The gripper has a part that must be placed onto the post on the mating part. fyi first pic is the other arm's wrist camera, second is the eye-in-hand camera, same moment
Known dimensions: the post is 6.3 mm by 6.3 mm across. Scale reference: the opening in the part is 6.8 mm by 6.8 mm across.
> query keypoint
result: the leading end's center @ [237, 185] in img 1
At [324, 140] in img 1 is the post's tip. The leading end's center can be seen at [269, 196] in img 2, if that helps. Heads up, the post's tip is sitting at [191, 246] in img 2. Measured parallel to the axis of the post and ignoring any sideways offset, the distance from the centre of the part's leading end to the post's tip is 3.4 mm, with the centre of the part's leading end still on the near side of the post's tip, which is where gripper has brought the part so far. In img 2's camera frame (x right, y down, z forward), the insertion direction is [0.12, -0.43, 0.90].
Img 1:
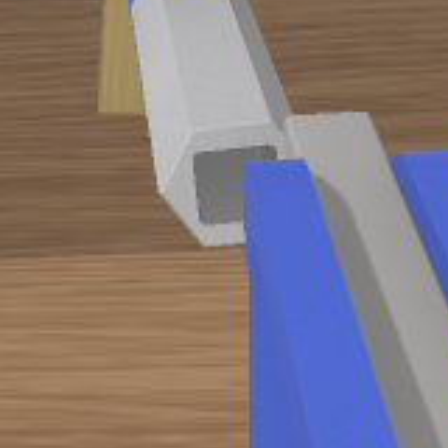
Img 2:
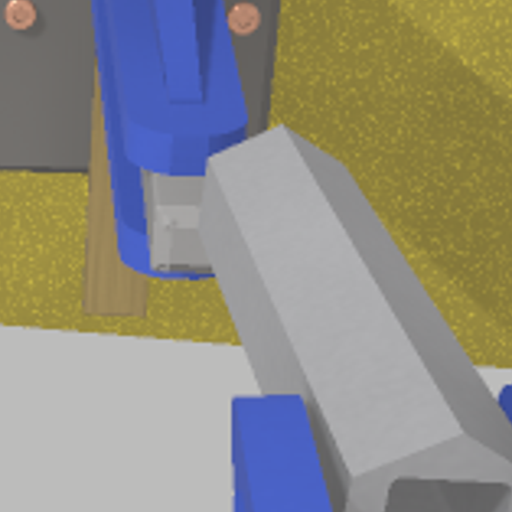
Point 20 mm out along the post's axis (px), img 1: [287, 33]
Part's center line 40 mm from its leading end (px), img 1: [194, 25]
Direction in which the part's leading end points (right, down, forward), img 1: [-0.11, 0.35, -0.93]
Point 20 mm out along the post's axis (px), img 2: [208, 357]
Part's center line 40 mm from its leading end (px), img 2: [399, 451]
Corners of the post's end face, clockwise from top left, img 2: [162, 218], [224, 220], [219, 274], [158, 272]
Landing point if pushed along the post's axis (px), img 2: [265, 180]
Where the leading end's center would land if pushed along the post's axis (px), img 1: [242, 206]
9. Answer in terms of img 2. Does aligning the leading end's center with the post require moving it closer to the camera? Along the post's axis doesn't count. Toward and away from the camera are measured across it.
No
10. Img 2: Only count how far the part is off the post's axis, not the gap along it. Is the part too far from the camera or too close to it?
Too close to the camera, by 4.6 mm.
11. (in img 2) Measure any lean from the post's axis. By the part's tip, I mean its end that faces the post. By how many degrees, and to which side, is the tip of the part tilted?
5° to the left
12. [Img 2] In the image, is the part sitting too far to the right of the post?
Yes
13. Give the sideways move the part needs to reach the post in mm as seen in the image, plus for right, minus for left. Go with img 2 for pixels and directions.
-7.1 mm
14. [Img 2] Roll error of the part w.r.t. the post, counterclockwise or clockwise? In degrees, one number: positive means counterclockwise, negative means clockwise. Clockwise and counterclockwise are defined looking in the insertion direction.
-3
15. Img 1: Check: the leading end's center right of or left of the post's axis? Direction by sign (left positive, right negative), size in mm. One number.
+7.4
